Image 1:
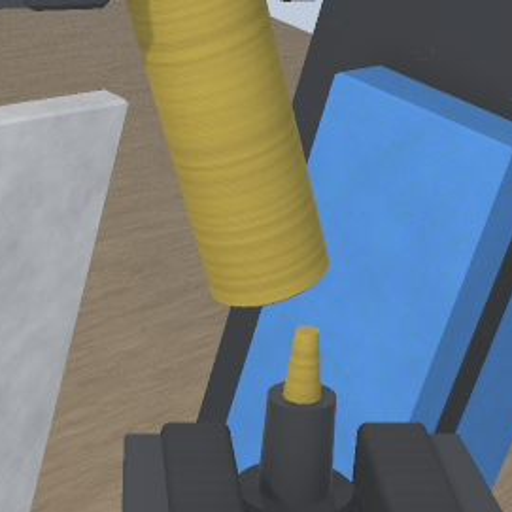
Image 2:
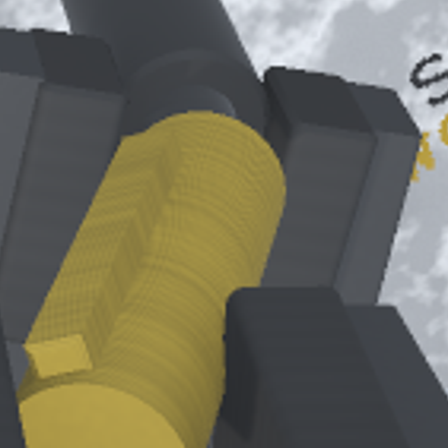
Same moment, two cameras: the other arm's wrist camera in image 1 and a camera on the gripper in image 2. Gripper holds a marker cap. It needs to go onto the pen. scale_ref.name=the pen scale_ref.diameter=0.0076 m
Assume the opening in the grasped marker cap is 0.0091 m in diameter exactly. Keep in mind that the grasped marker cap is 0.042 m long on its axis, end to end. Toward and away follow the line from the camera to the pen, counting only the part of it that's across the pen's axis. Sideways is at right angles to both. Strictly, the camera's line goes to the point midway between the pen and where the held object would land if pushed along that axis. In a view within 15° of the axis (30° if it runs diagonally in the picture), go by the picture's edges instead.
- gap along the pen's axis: 3.9 mm
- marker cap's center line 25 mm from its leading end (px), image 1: (204, 31)
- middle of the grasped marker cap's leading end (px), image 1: (270, 277)
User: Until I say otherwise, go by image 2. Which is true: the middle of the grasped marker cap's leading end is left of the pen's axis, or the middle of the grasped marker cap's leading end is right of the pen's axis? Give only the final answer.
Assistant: left
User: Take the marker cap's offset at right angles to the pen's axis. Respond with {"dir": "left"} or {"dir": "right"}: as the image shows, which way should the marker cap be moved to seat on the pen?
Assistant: {"dir": "right"}
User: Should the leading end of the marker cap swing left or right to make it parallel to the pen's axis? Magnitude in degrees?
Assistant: left, 16°
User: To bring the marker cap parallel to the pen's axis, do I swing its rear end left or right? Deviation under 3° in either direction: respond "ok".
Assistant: right
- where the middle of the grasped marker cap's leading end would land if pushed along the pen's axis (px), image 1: (267, 314)
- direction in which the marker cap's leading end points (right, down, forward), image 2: [0.28, -0.48, 0.83]
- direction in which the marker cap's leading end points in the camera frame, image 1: [0.30, 0.79, 0.53]
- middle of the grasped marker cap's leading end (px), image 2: (203, 186)
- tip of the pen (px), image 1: (307, 330)
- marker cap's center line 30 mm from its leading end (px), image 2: (128, 376)
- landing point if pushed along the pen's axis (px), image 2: (194, 165)
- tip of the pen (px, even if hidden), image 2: (226, 219)
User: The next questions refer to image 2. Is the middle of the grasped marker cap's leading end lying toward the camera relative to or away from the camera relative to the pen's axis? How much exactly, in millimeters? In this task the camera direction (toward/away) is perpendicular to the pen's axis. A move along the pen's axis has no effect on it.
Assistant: toward, 5.1 mm
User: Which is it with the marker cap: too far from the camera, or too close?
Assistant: Too close to the camera, 5.1 mm.
